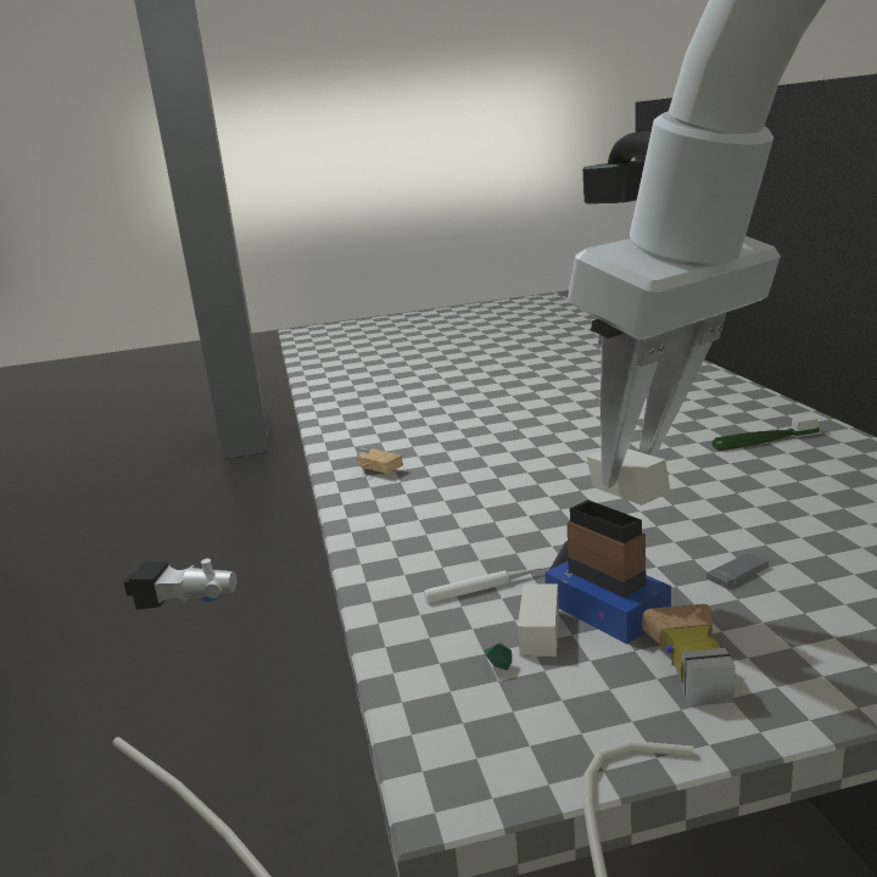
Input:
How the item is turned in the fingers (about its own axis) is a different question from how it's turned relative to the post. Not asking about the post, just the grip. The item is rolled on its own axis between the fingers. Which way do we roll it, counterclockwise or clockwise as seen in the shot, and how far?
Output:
Counterclockwise, 12°
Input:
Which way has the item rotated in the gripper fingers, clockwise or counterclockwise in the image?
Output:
Clockwise
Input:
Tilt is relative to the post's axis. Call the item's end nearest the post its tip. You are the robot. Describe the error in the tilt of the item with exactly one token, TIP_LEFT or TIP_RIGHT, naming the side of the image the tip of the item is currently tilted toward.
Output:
TIP_RIGHT
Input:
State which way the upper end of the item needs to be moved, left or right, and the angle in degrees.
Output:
Right, 9 degrees
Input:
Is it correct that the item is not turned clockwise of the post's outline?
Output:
No
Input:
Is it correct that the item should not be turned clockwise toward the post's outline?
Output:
Yes
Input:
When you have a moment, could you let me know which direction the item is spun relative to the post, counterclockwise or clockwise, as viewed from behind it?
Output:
Clockwise
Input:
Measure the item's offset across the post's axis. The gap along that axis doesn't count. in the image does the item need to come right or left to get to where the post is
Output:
left
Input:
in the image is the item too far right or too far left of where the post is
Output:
too far right
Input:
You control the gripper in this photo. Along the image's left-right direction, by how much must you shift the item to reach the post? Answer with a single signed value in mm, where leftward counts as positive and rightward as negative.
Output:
+15.8 mm
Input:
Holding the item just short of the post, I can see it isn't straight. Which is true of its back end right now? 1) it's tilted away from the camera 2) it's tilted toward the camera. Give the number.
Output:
1
